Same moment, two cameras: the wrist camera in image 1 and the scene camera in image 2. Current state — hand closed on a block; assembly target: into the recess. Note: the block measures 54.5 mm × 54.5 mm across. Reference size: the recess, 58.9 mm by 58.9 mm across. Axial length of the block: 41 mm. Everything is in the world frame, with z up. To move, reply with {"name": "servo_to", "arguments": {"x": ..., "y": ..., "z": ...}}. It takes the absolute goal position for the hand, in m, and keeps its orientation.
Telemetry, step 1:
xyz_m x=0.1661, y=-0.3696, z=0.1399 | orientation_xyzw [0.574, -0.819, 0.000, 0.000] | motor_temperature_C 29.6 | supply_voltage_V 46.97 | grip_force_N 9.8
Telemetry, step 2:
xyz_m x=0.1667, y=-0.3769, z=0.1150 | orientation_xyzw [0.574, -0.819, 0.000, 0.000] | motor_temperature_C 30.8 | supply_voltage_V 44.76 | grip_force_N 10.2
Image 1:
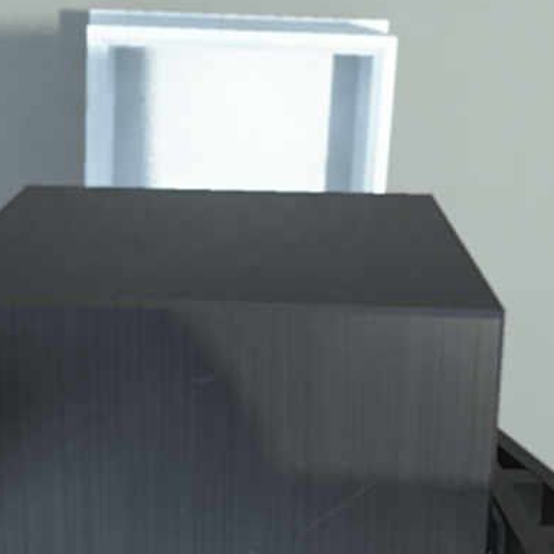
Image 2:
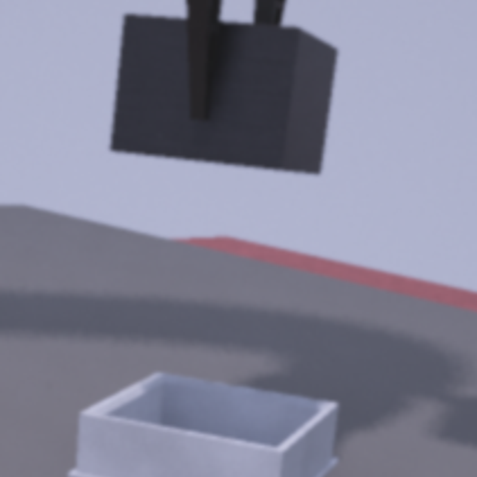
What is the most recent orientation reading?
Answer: [0.574, -0.819, 0.000, 0.000]
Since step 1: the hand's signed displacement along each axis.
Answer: x=0.0006, y=-0.0073, z=-0.0249
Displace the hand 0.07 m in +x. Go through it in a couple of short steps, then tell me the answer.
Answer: Now at x=0.1667, y=-0.3769, z=0.1150
Move by x=0.0700, y=0.0000, z=0.0000
x: 0.1667 + 0.0700 = 0.2367
y: -0.3769 + 0.0000 = -0.3769
z: 0.1150 + 0.0000 = 0.1150
Answer: {"name": "servo_to", "arguments": {"x": 0.2367, "y": -0.3769, "z": 0.1150}}
